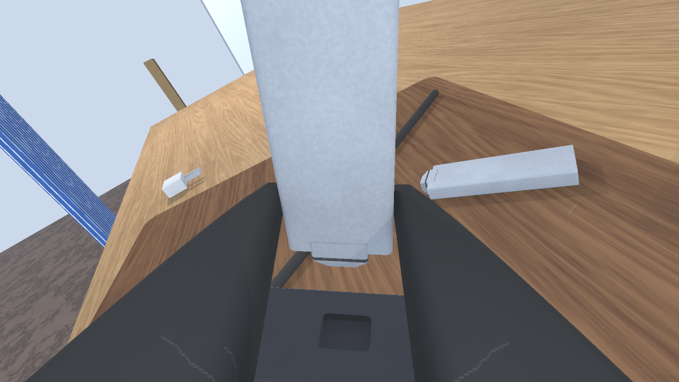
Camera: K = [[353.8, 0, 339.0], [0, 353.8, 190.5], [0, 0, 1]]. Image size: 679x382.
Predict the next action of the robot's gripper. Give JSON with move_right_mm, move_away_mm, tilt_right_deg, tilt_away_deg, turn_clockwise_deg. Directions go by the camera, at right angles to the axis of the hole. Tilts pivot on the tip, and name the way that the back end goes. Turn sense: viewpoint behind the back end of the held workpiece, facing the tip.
{"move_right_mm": -1.1, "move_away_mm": -2.2, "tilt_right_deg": 0, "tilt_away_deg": 0, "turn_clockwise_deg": 0}

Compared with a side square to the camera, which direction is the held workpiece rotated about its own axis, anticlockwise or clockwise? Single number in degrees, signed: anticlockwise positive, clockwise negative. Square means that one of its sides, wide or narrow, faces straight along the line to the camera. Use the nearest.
-10

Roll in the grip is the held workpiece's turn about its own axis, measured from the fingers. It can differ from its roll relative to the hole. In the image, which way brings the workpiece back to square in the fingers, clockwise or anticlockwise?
anticlockwise

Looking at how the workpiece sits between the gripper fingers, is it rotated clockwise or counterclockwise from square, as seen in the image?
Clockwise

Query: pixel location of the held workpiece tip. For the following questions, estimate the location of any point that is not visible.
(343, 258)

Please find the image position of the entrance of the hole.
(345, 331)

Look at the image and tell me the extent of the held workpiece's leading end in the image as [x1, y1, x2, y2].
[326, 250, 358, 267]

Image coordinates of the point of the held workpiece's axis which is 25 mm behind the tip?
(335, 166)

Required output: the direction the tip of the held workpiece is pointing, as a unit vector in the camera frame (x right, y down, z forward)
[0.07, 0.82, 0.57]

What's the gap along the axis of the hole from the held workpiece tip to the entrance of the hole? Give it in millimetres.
25.0 mm

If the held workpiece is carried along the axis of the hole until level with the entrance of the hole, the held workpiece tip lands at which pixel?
(348, 323)

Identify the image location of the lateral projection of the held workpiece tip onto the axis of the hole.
(339, 265)
